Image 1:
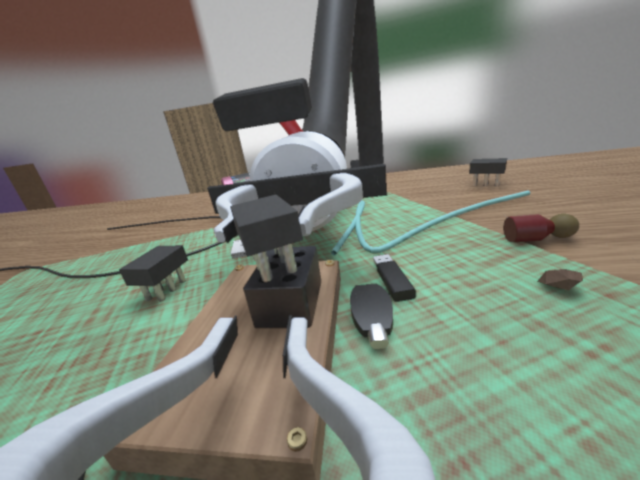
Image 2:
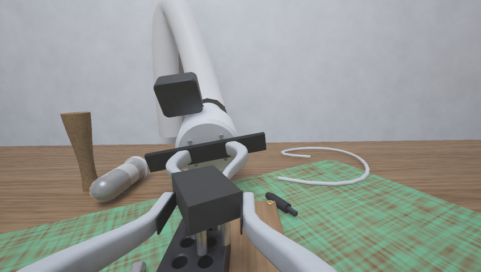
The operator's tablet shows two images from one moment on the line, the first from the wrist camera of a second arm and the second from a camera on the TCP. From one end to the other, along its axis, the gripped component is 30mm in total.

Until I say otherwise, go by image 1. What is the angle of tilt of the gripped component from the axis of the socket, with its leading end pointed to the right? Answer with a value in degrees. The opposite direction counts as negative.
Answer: 1

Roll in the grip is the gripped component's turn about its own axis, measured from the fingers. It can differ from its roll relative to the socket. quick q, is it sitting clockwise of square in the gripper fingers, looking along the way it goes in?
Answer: no

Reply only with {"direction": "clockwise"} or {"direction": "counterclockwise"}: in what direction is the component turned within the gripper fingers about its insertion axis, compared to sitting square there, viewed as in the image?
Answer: {"direction": "counterclockwise"}

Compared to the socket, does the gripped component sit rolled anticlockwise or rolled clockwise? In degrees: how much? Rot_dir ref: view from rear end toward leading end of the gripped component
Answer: anticlockwise, 30°

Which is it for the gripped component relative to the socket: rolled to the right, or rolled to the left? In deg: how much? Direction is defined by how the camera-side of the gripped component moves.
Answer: right, 30°

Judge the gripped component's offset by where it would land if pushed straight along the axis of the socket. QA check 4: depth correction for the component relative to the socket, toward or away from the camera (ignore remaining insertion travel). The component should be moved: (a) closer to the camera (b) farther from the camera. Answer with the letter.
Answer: b
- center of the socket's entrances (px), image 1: (283, 264)
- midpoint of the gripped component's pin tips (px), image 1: (273, 264)
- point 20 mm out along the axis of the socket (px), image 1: (275, 229)
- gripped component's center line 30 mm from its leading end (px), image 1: (260, 208)
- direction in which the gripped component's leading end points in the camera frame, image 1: [0.15, 0.91, 0.39]
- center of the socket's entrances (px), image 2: (198, 241)
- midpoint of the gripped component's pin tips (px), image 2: (206, 232)
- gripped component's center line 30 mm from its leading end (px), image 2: (203, 181)
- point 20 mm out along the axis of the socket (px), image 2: (195, 207)
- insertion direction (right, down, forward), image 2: [0.02, 0.97, 0.22]
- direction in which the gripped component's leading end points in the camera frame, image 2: [0.00, 0.97, 0.22]
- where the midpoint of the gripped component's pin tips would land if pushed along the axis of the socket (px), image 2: (206, 236)
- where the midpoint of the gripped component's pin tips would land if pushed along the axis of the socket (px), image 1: (274, 268)

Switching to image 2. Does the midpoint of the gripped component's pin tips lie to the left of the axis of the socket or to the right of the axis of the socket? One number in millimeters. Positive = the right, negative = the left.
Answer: 4.3

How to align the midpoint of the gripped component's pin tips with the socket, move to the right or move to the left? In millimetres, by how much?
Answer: left, 4.3 mm
